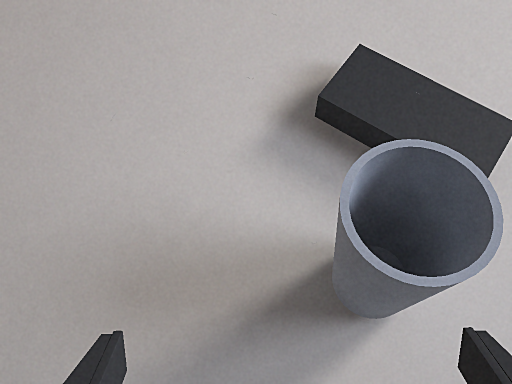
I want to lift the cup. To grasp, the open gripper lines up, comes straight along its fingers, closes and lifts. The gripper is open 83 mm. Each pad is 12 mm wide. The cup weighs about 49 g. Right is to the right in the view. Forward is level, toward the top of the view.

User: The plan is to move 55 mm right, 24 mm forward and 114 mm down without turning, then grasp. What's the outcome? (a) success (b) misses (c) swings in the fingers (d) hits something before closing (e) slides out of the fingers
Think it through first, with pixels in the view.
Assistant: Open fingertips: [304, 336] and [480, 334]
Their height above the table: 22 mm
Way in: clear.
Between the pads: nothing. They close 8 mm to the side of it.
Answer: b

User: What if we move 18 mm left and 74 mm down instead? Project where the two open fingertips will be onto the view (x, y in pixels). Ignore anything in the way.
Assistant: [123, 382] and [341, 379]

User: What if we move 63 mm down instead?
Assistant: [166, 378] and [397, 376]

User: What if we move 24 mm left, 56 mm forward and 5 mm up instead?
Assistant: [60, 145] and [347, 142]
